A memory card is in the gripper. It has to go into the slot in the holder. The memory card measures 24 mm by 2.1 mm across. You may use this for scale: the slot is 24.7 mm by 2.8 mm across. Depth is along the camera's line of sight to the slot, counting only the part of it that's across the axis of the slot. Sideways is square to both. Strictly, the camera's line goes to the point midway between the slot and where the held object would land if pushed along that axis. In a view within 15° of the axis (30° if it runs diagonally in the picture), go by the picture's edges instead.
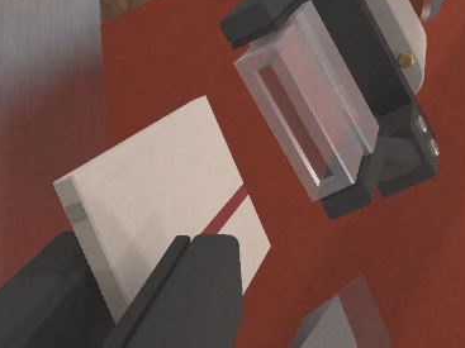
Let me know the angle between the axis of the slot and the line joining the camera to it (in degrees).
28

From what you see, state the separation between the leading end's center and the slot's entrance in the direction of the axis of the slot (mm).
25

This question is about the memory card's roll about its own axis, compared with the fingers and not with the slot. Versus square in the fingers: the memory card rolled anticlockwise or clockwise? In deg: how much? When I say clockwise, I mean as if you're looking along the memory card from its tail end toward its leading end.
23 degrees anticlockwise

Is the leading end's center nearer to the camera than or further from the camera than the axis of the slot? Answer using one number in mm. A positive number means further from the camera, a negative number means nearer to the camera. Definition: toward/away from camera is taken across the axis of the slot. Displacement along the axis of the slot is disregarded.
-2

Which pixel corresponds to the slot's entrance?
[294, 125]

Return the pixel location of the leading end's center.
[232, 173]

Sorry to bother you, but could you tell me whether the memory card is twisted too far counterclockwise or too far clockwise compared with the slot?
Clockwise

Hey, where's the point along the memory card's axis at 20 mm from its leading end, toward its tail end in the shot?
[171, 237]

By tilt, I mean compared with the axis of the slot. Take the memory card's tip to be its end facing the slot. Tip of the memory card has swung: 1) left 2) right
2

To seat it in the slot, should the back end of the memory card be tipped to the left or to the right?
right

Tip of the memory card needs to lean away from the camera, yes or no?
No

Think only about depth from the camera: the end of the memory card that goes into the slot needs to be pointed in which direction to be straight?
Toward the camera

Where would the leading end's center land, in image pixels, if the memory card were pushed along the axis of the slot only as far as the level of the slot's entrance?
[277, 105]

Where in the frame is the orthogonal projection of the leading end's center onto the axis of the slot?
[253, 198]

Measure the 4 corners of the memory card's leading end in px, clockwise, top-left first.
[192, 100], [205, 94], [271, 245], [258, 250]
